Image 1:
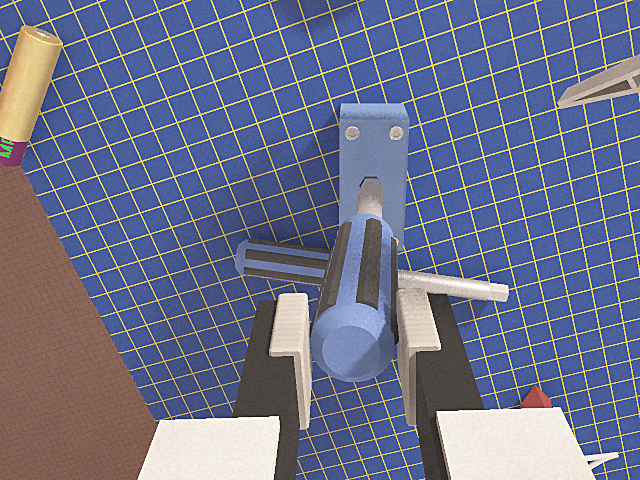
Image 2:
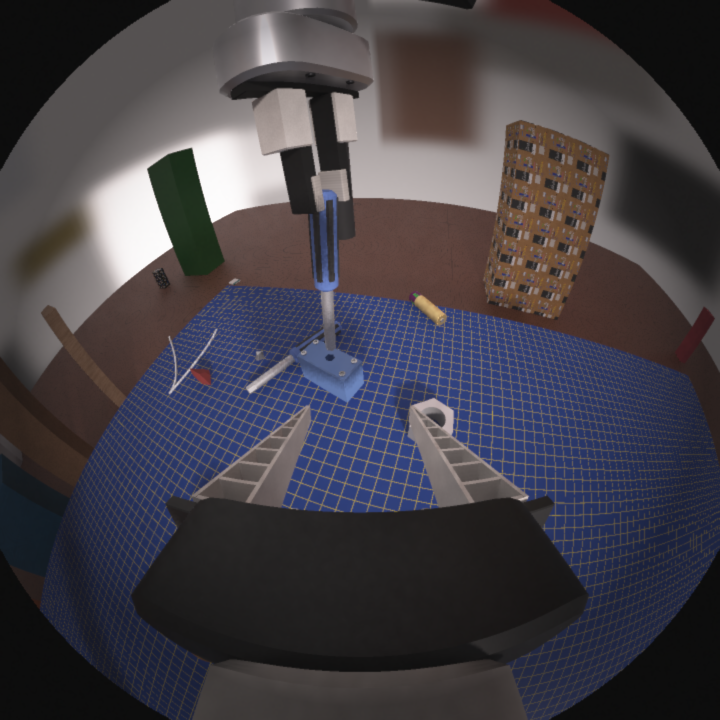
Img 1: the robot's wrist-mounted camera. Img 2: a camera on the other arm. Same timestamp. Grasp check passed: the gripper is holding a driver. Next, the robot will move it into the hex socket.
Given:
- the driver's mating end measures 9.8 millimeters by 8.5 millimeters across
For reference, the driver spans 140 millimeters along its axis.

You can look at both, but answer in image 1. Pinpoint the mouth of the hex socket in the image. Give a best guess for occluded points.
(370, 185)

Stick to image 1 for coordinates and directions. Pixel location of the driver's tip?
(371, 188)

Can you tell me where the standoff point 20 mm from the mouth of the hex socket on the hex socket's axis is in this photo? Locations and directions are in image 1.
(371, 200)

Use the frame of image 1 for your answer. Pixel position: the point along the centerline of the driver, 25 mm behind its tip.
(369, 204)

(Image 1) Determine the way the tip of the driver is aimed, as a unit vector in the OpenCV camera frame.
[0.11, -0.32, 0.94]

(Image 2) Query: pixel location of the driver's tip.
(330, 347)

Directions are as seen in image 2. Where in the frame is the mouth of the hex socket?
(329, 357)

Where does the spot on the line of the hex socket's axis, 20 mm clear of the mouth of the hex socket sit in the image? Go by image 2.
(326, 342)

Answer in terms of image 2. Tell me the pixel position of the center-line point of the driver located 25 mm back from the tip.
(329, 327)

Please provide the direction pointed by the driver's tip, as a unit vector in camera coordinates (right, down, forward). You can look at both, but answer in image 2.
[-0.03, 0.68, 0.73]

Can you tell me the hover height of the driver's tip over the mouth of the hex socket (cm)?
1.5

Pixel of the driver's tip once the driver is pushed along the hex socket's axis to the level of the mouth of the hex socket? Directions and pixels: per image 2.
(332, 359)

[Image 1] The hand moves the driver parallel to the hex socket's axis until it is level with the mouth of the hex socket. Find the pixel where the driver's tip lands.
(370, 177)

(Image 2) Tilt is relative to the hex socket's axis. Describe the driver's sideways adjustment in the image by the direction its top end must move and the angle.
Left, 5°

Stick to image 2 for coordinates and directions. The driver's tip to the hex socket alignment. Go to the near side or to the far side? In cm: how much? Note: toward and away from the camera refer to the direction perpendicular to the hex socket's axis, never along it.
0.3 cm to the far side

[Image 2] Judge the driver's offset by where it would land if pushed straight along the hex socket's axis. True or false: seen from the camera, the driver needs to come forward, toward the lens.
False

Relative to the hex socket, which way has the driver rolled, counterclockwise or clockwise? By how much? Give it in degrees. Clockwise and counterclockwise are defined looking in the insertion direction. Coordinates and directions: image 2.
3° counterclockwise

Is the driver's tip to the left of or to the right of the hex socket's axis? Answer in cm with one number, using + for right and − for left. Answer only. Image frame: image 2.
+0.3

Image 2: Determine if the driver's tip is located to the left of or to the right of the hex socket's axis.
right

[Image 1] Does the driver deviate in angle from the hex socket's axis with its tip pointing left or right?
right

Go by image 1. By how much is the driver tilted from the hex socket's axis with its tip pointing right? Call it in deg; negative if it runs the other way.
+3

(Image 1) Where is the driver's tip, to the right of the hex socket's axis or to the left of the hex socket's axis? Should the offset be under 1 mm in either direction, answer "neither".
neither
